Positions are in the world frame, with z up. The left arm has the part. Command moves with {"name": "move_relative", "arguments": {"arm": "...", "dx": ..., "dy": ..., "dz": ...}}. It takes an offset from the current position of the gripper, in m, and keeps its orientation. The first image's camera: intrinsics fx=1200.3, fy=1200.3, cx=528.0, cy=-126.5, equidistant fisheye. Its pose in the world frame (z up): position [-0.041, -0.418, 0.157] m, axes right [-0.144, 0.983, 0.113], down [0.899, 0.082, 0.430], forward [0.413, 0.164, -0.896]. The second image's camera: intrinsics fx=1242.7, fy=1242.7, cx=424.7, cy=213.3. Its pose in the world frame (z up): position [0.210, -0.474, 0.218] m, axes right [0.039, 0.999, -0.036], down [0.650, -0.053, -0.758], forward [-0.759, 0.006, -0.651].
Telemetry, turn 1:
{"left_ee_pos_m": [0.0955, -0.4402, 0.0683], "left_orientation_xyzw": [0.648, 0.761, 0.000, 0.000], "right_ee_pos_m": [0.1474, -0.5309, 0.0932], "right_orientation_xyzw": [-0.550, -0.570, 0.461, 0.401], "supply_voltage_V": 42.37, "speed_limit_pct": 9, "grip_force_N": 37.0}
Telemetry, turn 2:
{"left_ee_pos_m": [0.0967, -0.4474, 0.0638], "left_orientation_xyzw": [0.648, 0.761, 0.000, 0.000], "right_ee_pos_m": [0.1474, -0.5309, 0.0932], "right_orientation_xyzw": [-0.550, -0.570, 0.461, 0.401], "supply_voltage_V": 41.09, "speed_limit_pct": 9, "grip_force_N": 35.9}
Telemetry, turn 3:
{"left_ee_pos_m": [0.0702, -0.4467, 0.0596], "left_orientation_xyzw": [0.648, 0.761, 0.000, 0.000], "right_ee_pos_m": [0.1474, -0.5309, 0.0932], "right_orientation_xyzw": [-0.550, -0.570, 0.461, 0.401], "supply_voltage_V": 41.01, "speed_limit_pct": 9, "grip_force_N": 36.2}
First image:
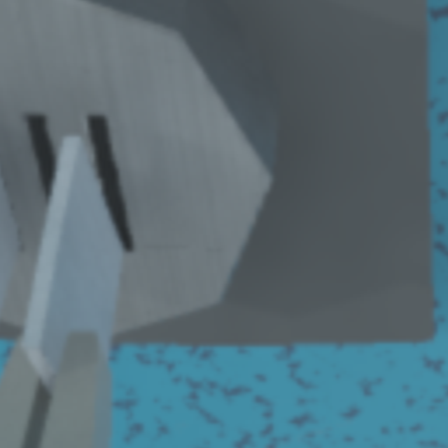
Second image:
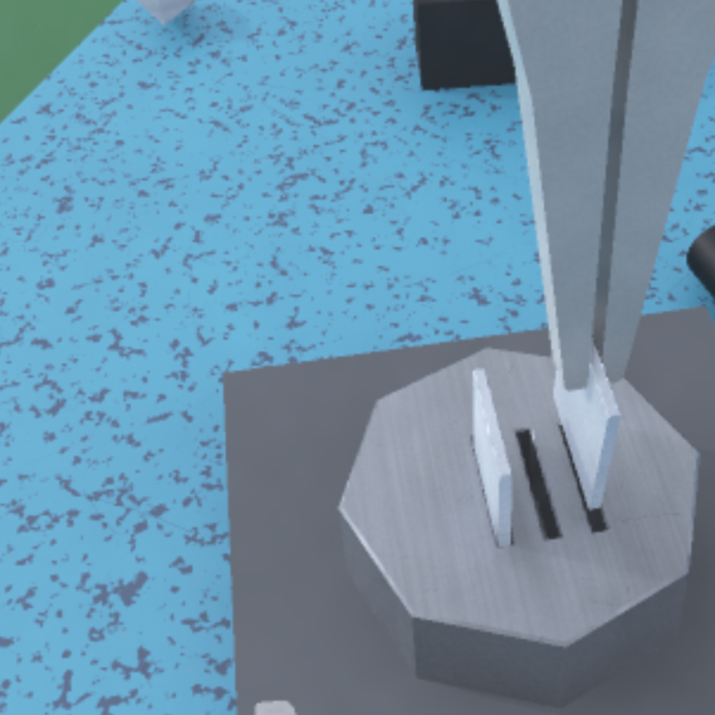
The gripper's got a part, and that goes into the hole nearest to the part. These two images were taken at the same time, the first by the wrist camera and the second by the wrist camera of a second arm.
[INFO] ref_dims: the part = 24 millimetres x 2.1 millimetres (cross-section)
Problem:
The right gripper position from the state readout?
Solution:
[0.1474, -0.5309, 0.0932]

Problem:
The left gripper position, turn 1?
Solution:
[0.0955, -0.4402, 0.0683]

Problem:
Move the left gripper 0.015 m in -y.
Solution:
{"name": "move_relative", "arguments": {"arm": "left", "dx": 0.0000, "dy": -0.0150, "dz": 0.0000}}

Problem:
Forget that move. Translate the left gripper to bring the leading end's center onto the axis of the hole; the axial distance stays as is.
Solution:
{"name": "move_relative", "arguments": {"arm": "left", "dx": 0.0022, "dy": 0.0011, "dz": 0.0000}}
